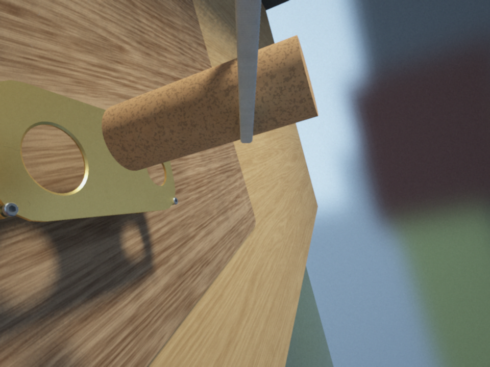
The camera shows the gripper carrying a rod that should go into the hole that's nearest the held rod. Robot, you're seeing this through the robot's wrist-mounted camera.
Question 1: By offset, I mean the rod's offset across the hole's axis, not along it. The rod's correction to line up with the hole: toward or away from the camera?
Toward
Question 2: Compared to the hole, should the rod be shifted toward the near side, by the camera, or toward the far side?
Toward the near side, 1.2 mm.
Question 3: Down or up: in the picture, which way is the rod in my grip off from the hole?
down
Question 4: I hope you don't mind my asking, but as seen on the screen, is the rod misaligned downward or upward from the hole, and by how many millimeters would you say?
Downward, 1.5 mm
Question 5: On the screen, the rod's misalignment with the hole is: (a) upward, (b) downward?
(b) downward
